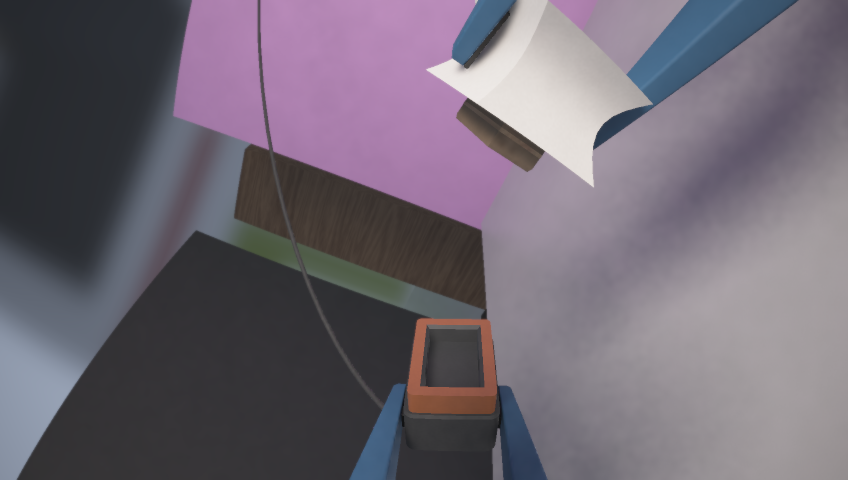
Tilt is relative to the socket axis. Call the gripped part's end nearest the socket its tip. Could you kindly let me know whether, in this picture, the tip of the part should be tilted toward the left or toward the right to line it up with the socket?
The tip should be tilted toward the right.
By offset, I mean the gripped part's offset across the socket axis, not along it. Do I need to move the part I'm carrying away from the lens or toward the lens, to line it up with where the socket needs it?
I need to move it toward the lens.
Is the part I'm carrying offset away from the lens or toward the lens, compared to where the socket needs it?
It's offset away from the lens.
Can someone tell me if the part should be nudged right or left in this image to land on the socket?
It should be nudged left.
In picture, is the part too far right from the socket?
Yes
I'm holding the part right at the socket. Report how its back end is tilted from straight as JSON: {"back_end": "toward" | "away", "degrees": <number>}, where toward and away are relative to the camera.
{"back_end": "away", "degrees": 6}
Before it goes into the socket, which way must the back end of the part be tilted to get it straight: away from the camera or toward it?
The back end must be tilted 6° toward the camera.
